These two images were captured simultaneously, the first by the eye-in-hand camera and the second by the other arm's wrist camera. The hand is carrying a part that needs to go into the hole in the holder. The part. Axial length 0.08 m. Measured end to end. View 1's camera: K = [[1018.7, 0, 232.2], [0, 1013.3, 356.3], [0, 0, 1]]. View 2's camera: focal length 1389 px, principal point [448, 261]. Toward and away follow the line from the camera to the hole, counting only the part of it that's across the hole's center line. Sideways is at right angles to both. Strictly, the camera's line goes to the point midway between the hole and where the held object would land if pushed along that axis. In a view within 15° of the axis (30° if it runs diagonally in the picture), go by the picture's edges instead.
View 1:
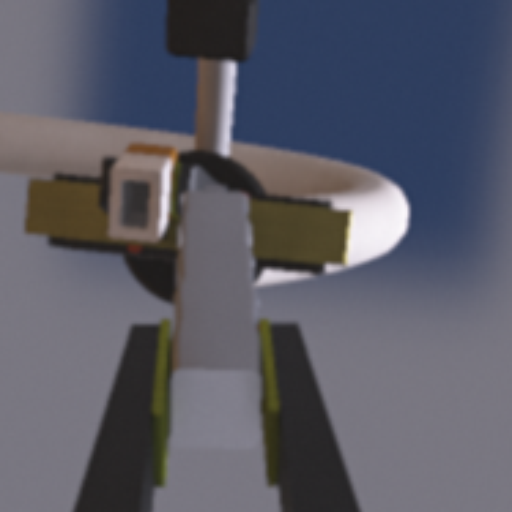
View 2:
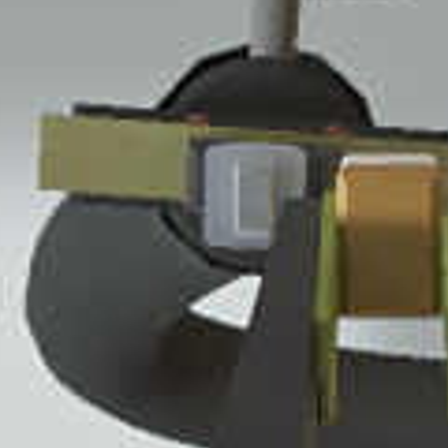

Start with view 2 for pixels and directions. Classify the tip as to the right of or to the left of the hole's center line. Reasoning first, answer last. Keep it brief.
Tip at [253, 201], hole at [389, 218]
Gap along the axis ≈ 0.4 mm
Pushed straight in, it lands at [253, 201]
Its miss has a component of 136.3 px to the left
Scale that way ≈ 8.98 px/mm
Offset = 136.3 / 8.98 = 15.2 mm
Final answer: Left
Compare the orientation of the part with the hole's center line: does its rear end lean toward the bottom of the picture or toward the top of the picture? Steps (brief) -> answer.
Tip at [253, 201]
50 mm back along its center line: [258, 186]
If it were straight, that would be at [285, 166]
The difference has a component of 19.4 px toward the bottom of the picture
At about 6.78 px/mm, that's 19.4 / 6.78 = 2.9 mm
Its rear end leans asin(2.9 / 50) = 3° that way, so its tip points toward the top of the picture
Final answer: Down
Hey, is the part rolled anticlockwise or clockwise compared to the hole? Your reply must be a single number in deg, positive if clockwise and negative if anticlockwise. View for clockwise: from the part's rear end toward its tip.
-3
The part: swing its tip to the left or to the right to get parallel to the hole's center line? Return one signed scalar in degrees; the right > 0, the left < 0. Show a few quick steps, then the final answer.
Tip at [253, 201]
50 mm back along its center line: [258, 186]
If it were straight, that would be at [285, 166]
The difference has a component of 28.1 px to the left
At about 6.82 px/mm, that's 28.1 / 6.82 = 4.1 mm
Its rear end leans asin(4.1 / 50) = 5° that way, so its tip points to the right
Final answer: -5
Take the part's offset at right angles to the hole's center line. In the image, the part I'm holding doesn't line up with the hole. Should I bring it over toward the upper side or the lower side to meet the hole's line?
lower
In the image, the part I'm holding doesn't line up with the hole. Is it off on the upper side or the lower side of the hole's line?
upper
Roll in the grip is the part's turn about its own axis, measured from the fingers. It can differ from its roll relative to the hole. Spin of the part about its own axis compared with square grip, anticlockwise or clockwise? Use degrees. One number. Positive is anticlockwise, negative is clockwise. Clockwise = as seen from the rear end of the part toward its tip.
-2
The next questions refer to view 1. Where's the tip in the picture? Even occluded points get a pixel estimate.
[213, 203]
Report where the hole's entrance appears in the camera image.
[135, 204]
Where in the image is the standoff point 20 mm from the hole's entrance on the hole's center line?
[119, 234]
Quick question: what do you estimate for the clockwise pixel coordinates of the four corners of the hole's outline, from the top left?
[123, 179], [150, 182], [147, 229], [121, 226]
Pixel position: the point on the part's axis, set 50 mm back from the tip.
[214, 310]
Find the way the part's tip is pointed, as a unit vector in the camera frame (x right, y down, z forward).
[-0.02, -0.46, 0.89]
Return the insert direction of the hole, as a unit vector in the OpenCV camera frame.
[0.06, -0.40, 0.92]
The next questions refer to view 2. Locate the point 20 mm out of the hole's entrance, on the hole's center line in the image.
[389, 200]
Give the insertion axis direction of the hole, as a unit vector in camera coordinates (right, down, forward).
[0.04, 0.14, -0.99]
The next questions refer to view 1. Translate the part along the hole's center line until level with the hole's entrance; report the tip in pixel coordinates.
[214, 202]
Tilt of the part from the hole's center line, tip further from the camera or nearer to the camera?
Nearer
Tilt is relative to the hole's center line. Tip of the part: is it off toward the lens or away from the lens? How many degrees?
Toward the lens, 2°
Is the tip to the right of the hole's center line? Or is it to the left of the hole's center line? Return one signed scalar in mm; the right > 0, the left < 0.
13.7
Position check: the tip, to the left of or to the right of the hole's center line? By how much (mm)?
Right, 13.7 mm
